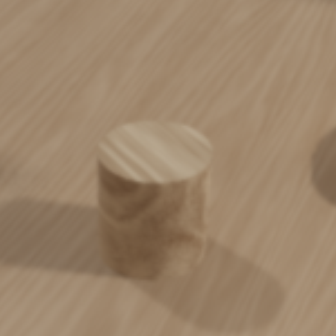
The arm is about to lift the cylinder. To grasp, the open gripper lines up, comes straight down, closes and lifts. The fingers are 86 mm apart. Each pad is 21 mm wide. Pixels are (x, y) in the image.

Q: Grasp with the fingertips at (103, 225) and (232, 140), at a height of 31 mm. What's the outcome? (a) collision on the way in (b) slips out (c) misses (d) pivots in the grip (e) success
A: e
